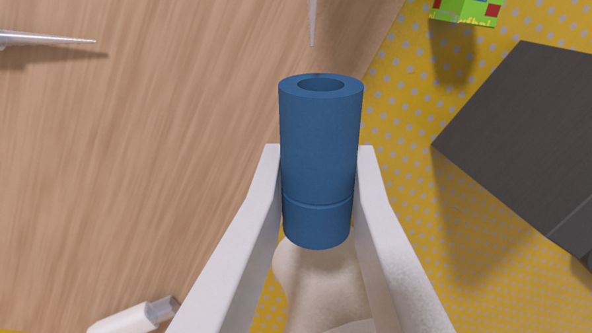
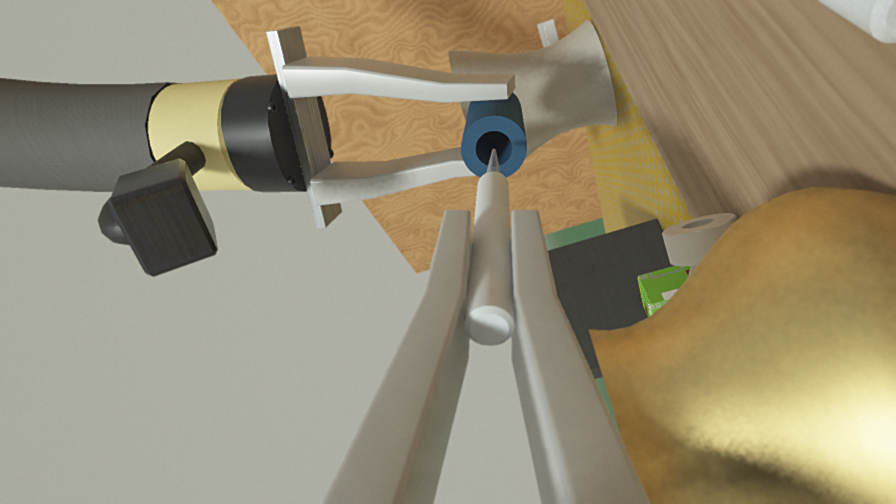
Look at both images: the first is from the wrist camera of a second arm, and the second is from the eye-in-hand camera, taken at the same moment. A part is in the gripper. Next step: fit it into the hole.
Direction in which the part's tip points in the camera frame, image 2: [0.08, -0.49, 0.87]
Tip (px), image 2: (494, 150)

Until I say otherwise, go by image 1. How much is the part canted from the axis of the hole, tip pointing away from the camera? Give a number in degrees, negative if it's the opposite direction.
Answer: 0
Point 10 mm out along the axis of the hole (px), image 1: (321, 48)

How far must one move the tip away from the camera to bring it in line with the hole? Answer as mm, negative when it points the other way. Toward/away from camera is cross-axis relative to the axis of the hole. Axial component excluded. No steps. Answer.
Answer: 0

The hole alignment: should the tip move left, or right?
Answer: Right

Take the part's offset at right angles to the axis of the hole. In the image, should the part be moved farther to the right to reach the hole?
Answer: Yes
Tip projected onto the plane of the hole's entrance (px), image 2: (494, 141)
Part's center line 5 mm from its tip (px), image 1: (312, 27)
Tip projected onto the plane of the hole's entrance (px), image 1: (311, 83)
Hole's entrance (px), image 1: (320, 84)
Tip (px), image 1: (311, 46)
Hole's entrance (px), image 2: (493, 148)
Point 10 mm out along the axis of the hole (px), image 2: (493, 157)
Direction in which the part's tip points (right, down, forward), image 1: [0.01, 0.86, 0.51]

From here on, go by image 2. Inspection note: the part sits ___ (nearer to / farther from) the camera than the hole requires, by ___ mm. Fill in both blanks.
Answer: Nearer to, 3 mm

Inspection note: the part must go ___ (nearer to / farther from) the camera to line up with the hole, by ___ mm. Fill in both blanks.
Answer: Farther from, 3 mm
